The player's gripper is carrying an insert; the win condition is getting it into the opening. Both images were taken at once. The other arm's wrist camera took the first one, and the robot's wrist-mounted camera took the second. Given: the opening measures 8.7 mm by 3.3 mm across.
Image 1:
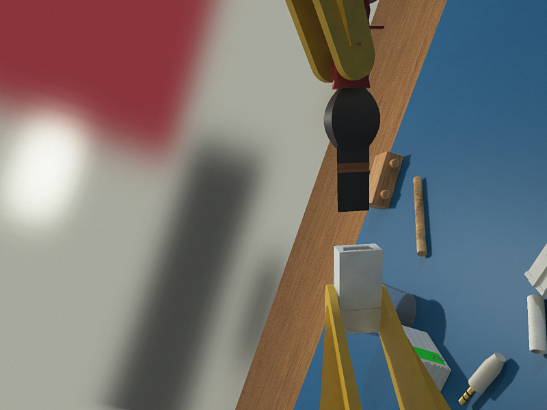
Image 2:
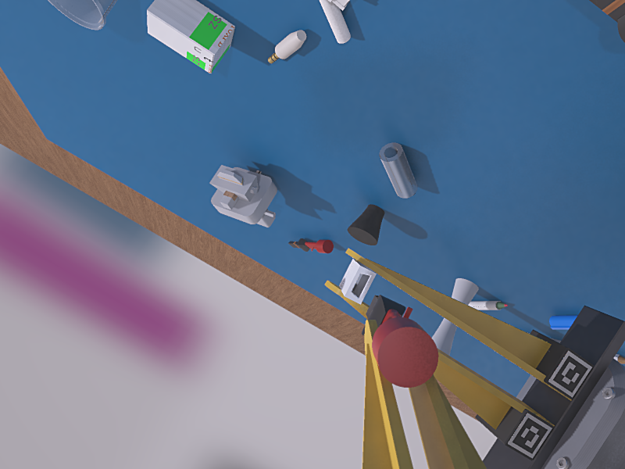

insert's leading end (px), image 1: (351, 210)
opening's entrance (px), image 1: (357, 247)
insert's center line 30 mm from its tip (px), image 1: (351, 91)
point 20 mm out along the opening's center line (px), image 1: (358, 175)
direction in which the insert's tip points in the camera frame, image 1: [0.03, 0.99, 0.16]
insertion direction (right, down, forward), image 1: [0.03, 0.98, 0.19]
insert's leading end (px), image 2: (374, 306)
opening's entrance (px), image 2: (360, 285)
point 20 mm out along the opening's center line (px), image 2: (368, 294)
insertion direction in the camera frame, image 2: [-0.03, -0.05, 1.00]
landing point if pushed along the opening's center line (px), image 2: (369, 299)
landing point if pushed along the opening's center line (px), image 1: (351, 254)
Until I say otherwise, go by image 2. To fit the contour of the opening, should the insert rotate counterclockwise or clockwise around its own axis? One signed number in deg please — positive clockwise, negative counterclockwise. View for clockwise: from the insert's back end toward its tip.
+2
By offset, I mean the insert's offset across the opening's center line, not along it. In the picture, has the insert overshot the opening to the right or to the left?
It has overshot to the right.
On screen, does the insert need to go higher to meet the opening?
Yes
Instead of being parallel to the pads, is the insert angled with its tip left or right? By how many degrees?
right, 2 degrees
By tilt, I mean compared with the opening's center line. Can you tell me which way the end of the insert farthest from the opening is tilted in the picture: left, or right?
Left
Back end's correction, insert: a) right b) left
a
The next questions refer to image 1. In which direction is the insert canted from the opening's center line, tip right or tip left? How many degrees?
right, 1 degree
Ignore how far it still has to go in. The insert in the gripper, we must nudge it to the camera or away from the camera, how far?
Away from the camera, 5.8 mm.
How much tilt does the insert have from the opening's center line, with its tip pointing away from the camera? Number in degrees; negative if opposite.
-2
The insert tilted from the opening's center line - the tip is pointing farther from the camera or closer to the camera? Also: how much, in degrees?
closer, 2 degrees
